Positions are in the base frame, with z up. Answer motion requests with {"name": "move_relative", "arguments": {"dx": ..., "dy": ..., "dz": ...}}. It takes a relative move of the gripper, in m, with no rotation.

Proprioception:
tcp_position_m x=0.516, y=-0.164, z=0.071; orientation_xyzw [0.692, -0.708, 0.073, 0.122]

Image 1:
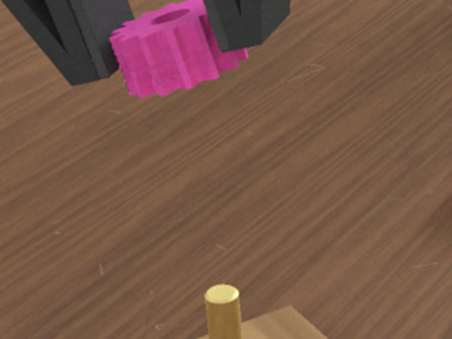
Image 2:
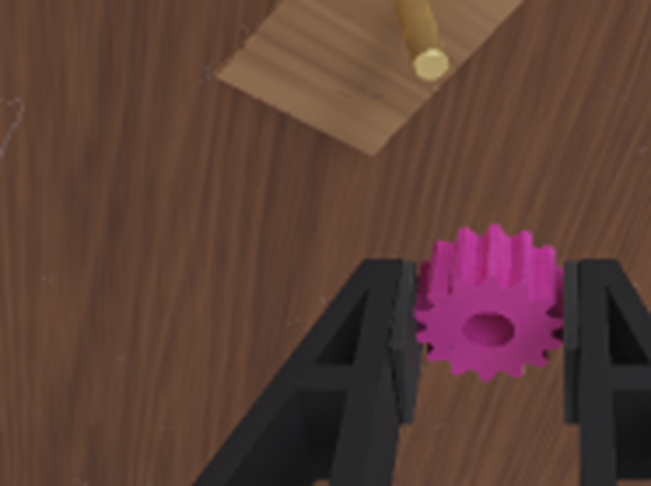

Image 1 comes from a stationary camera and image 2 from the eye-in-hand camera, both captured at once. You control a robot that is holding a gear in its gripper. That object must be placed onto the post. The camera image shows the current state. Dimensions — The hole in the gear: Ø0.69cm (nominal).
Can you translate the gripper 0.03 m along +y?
{"name": "move_relative", "arguments": {"dx": 0.000, "dy": 0.030, "dz": 0.000}}
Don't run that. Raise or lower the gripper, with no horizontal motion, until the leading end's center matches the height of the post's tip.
{"name": "move_relative", "arguments": {"dx": 0.000, "dy": 0.000, "dz": -0.044}}
